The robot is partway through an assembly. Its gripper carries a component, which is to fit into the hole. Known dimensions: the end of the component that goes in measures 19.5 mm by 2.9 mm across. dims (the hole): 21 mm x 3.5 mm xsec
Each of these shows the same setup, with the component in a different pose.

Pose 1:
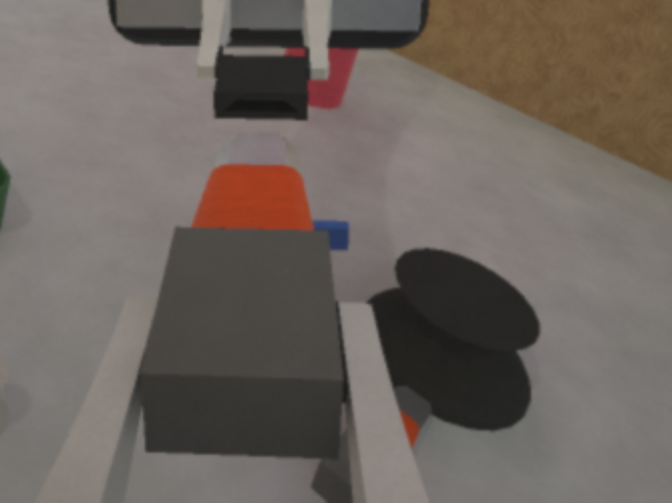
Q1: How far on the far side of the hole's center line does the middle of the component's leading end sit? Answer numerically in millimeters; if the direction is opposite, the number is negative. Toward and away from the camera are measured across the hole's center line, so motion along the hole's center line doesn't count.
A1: 0.0
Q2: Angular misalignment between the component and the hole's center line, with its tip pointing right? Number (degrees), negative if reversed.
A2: 0
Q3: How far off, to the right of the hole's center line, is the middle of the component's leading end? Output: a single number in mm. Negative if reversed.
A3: 0.0
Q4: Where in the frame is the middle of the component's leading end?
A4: [259, 135]

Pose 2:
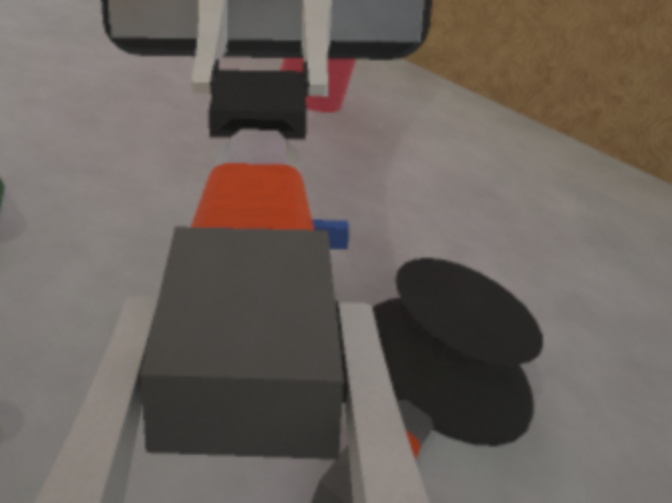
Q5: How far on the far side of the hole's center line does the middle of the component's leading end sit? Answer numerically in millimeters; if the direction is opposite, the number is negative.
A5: -2.2
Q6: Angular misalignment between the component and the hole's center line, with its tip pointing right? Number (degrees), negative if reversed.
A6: 0
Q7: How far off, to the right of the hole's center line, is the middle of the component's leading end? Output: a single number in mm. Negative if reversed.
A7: +0.5
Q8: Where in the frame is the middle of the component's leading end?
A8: [258, 133]

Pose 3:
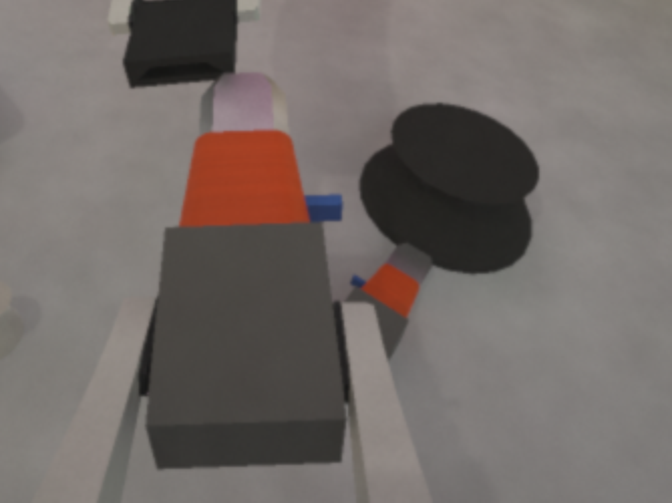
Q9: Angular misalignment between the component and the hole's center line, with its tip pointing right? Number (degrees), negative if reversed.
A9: -2
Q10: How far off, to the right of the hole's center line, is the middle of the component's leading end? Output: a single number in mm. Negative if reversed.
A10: +15.0
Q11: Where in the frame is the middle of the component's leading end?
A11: [242, 75]

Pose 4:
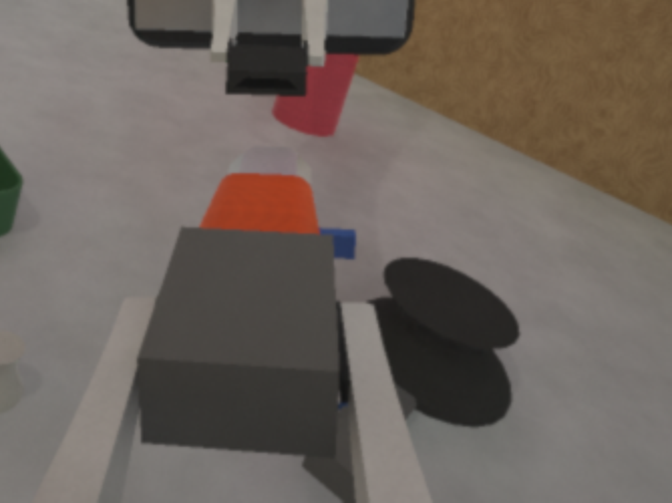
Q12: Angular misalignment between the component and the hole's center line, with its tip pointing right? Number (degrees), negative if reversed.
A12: +3
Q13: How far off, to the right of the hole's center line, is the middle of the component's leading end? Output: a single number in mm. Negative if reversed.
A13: +2.2
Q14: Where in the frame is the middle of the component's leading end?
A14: [271, 150]

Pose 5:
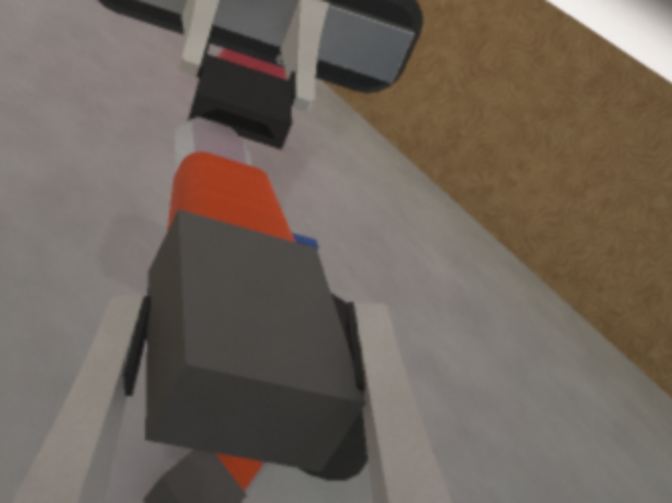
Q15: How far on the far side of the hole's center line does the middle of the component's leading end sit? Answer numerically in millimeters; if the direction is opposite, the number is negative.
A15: -1.0
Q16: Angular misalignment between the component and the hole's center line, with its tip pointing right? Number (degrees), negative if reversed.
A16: -10
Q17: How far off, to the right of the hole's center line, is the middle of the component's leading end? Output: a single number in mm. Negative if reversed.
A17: -6.4
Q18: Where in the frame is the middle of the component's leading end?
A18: [213, 125]

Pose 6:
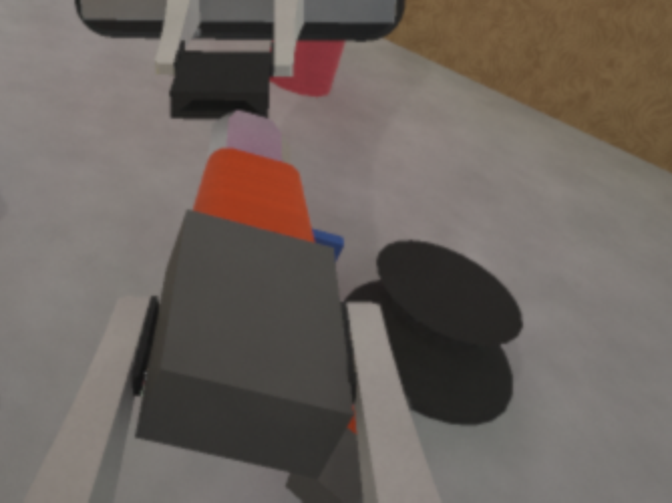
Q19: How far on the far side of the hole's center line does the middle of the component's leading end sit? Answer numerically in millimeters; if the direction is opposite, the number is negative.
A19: -2.0
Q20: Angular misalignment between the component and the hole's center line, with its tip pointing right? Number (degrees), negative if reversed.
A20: -1
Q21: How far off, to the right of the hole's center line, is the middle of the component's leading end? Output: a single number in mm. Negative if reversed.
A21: +9.0
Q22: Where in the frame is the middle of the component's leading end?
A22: [253, 118]

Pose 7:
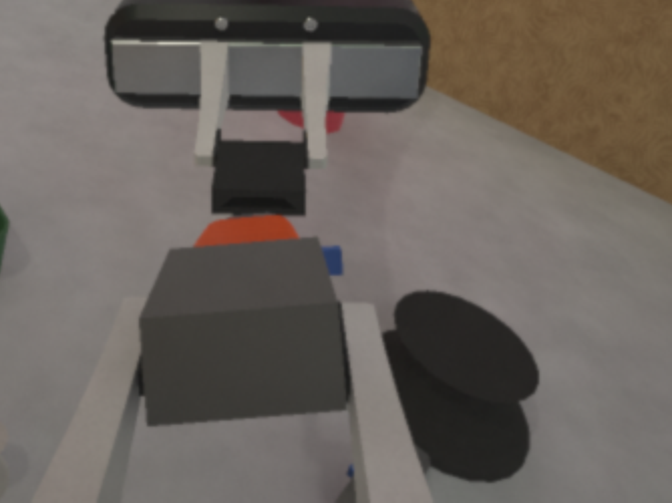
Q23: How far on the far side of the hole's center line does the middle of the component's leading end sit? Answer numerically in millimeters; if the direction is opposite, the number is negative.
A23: -2.9
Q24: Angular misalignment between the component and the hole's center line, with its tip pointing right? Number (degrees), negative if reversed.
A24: 0
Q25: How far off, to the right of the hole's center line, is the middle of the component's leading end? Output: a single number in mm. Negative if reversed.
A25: -1.8
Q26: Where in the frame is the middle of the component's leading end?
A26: [250, 217]

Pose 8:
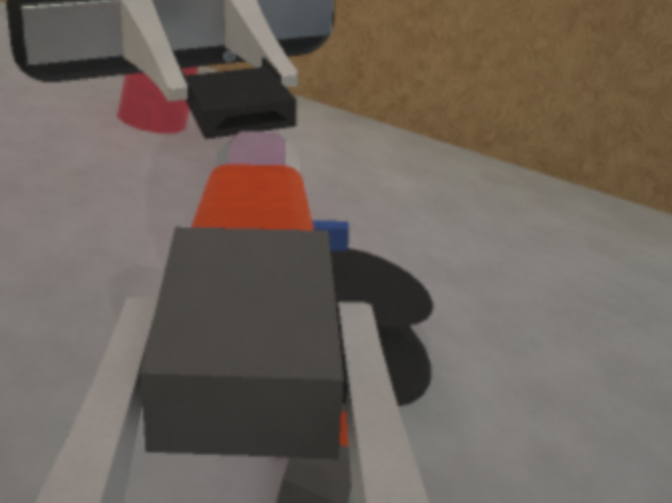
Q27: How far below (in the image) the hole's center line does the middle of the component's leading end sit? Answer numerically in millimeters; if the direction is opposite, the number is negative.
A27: -1.4
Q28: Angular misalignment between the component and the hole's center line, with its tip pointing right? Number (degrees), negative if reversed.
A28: +19
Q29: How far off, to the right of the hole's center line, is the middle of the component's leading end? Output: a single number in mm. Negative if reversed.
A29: -1.7
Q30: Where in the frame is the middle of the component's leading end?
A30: [259, 135]
